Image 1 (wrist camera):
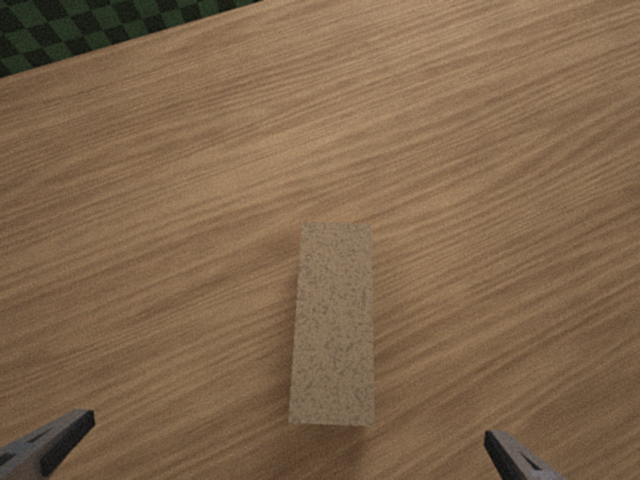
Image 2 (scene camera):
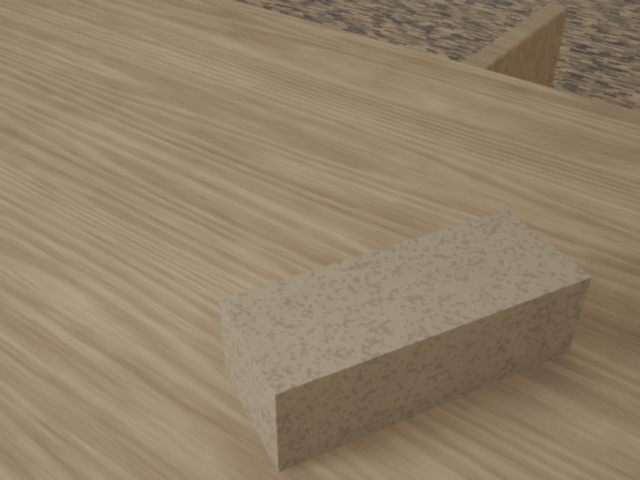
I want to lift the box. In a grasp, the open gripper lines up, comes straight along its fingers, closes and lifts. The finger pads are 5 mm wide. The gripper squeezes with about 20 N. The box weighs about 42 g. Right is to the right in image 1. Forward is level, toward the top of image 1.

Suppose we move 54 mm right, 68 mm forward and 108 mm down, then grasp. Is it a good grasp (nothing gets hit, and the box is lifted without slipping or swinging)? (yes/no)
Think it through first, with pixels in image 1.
Open fingertips: (306, 286) and (477, 293)
Their height above the table: 11 mm
Way in: a finger hits the box at (296, 307).
Answer: no

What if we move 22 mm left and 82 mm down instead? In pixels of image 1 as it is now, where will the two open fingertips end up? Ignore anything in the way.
(150, 404) and (368, 415)
